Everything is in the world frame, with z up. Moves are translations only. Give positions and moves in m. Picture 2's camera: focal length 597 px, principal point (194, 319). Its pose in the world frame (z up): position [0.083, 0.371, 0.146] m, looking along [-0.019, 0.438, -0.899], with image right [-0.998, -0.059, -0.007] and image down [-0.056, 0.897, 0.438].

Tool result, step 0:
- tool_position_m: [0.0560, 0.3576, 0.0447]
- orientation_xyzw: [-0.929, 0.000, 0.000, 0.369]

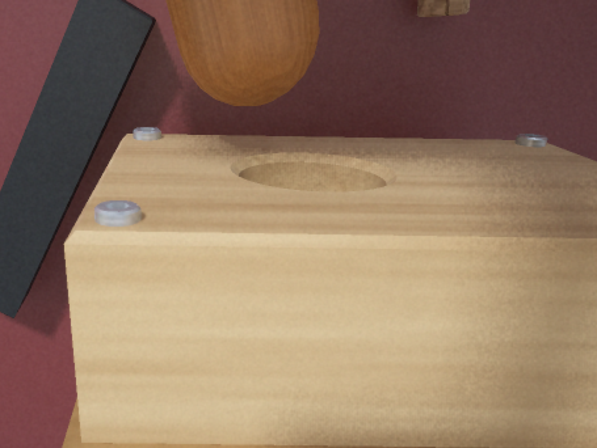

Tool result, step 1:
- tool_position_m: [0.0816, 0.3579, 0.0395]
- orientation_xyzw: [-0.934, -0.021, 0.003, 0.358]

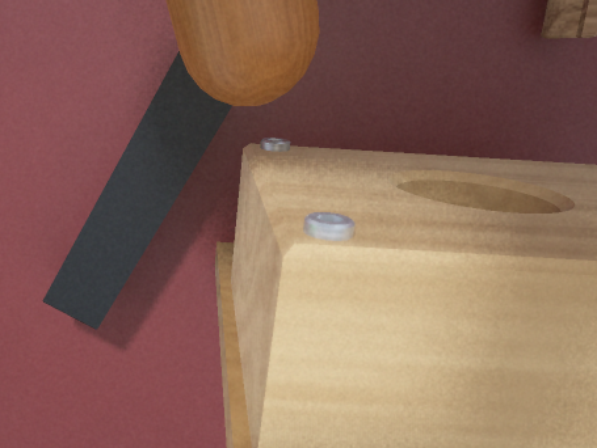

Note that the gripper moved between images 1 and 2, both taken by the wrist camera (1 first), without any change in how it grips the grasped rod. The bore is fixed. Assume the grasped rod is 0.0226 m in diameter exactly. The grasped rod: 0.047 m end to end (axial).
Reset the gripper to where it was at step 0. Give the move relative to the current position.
[-0.0256, -0.0003, 0.0052]
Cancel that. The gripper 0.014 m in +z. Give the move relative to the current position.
[0.0000, 0.0000, 0.0140]
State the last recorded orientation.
[-0.934, -0.021, 0.003, 0.358]
